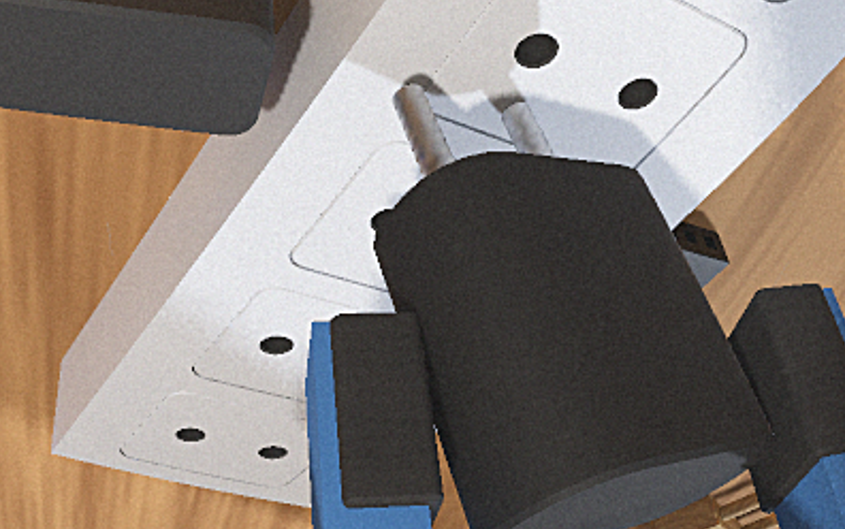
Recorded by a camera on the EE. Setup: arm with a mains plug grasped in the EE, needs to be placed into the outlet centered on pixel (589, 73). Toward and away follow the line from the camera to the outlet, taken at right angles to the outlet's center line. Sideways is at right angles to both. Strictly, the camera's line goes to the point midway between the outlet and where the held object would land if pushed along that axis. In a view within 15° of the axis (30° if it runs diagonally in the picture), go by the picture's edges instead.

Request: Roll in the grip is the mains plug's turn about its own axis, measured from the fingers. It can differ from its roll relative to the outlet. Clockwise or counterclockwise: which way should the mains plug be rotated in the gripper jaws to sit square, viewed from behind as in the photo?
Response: Counterclockwise
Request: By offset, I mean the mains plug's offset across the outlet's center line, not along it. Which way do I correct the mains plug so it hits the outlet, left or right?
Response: right
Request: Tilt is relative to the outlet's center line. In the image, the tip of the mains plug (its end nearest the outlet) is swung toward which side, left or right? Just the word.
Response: left
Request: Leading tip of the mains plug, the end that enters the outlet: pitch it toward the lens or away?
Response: Away
